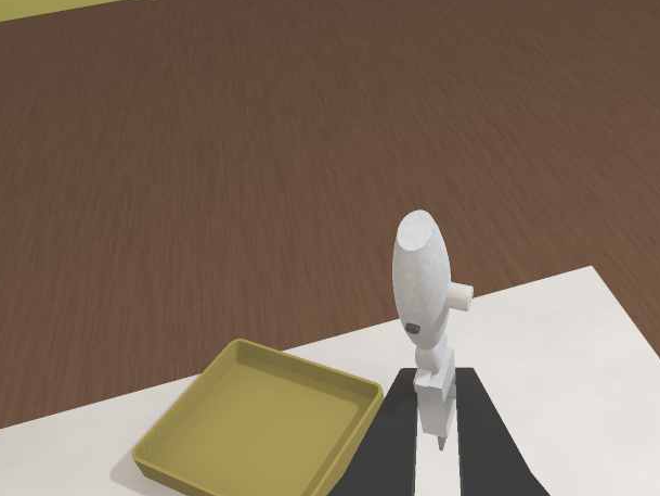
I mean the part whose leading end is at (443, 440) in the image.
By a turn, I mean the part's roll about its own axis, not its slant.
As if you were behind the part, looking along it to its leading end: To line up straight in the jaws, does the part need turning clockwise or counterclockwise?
Counterclockwise
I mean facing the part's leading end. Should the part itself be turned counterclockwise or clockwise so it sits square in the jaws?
Clockwise
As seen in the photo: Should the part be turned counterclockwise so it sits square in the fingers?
Yes
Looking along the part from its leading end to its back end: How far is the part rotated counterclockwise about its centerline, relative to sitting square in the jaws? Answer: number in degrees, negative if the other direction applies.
16
